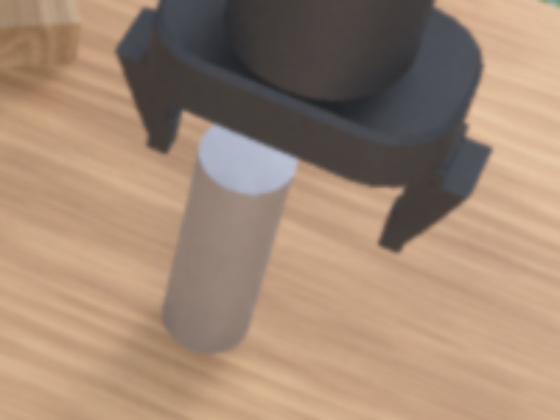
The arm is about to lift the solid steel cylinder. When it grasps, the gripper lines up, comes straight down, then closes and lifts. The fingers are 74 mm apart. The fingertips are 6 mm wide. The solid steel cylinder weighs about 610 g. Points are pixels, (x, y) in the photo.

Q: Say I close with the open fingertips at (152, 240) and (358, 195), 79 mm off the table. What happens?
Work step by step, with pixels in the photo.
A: Way in: clear.
The fingers overlap it by 15 mm from their tips.
They meet a corner or a slope.
That's too steep for friction to hold.
Answer: It slips out as the fingers close.
